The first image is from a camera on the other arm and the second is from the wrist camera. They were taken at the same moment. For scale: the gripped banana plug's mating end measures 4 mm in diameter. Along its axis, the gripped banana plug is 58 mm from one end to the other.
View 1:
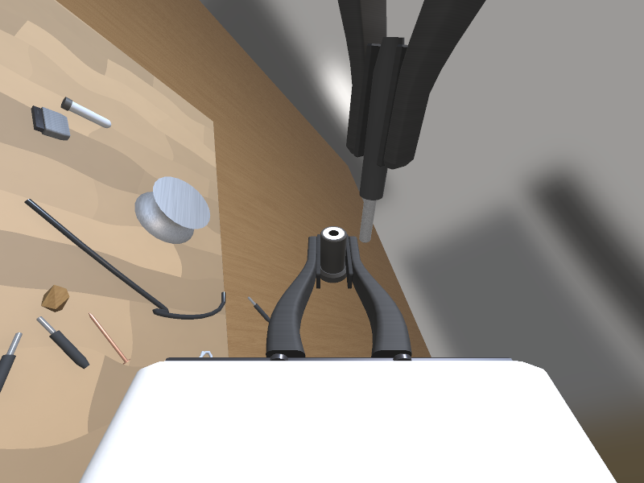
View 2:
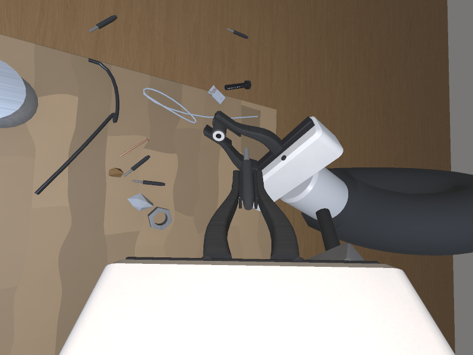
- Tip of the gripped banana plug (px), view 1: (364, 240)
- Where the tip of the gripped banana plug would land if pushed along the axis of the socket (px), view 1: (361, 264)
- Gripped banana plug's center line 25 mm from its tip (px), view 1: (374, 173)
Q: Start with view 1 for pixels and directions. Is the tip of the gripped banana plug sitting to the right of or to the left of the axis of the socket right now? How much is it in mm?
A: 12.3 mm right
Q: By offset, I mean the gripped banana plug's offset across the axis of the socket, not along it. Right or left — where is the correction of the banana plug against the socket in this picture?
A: Left
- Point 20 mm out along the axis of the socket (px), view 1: (334, 192)
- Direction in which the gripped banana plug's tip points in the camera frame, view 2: [0.01, -0.67, 0.74]
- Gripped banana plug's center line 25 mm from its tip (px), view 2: (247, 169)
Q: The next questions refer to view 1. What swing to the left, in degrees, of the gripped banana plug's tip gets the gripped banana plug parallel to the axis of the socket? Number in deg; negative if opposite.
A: -1.3
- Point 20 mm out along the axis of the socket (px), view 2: (216, 150)
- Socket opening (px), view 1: (333, 233)
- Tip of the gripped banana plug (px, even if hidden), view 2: (246, 149)
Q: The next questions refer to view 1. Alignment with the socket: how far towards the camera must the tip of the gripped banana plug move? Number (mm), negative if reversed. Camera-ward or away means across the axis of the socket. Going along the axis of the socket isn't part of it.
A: -19.2
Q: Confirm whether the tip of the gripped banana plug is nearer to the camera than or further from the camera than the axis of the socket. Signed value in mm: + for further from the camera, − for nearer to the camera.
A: -19.2
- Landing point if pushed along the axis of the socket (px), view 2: (246, 141)
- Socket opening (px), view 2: (218, 136)
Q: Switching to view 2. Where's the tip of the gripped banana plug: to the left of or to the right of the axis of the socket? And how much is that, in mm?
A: 22.6 mm right
